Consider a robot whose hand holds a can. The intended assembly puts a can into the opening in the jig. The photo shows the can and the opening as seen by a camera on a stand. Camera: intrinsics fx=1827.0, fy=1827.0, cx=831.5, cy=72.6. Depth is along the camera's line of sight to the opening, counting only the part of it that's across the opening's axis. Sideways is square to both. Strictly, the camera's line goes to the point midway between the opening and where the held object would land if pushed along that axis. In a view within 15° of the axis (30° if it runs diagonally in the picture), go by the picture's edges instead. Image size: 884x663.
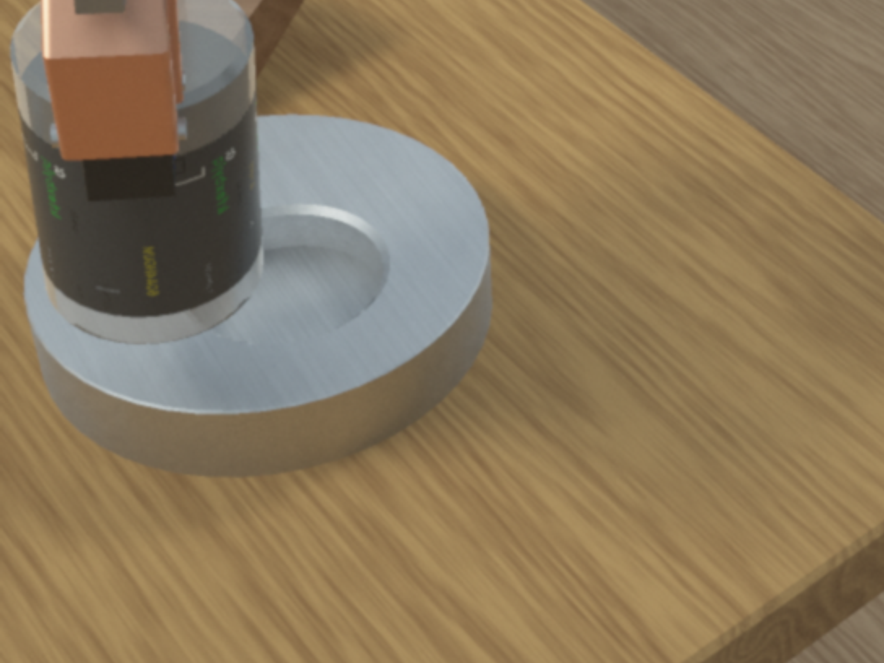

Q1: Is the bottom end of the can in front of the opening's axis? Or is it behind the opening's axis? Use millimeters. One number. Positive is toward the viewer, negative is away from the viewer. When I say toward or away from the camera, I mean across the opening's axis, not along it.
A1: 29
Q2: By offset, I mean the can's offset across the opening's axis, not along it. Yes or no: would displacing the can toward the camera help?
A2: No
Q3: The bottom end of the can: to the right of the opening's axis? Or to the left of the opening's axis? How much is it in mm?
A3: 31 mm left
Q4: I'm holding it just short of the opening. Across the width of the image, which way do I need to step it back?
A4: To the right.
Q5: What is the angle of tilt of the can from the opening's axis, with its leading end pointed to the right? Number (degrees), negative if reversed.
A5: -4
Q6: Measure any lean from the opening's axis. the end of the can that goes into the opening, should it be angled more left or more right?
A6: right
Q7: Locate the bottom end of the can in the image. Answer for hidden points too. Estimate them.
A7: (156, 272)
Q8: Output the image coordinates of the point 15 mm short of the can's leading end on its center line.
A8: (152, 229)
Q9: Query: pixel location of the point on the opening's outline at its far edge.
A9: (272, 211)
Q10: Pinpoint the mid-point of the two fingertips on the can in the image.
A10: (132, 96)
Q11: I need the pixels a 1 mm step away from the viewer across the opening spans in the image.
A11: 2.4
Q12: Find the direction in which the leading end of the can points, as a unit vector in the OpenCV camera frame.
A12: [-0.16, 0.76, 0.62]
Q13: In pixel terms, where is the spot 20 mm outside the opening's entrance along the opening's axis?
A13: (276, 214)
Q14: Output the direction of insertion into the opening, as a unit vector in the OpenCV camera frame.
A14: [-0.07, 0.81, 0.58]
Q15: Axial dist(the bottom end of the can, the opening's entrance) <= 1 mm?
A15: no
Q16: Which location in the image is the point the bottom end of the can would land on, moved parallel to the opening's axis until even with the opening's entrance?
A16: (174, 367)
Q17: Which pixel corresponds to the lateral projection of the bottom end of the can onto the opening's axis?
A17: (271, 178)
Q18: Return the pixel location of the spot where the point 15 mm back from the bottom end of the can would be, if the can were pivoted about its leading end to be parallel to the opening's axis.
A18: (147, 226)
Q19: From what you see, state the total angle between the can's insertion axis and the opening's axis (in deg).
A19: 6
